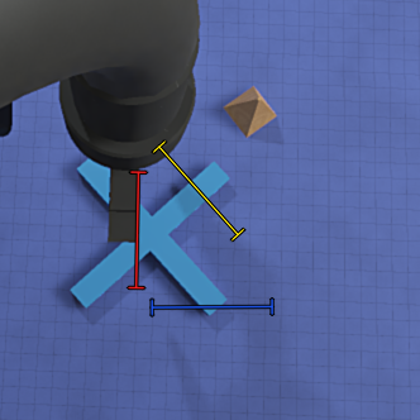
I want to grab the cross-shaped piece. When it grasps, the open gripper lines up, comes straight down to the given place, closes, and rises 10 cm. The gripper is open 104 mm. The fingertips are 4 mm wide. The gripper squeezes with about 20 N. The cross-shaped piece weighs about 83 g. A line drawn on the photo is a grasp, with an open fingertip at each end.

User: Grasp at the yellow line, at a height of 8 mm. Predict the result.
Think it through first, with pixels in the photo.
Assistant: Open fingertips: [159, 146] and [237, 234]
Way in: clear.
The fingers overlap it by 6 mm from their tips.
Width at the pads: 20 mm
Once gripped, the pads press on it head-on.
Weight: about 83 g
Center of mass: [150, 234], 57 mm horizontally from the middle of where it's gripped
The pads can hold that.
Answer: It's held firmly, and lifts cleanly.
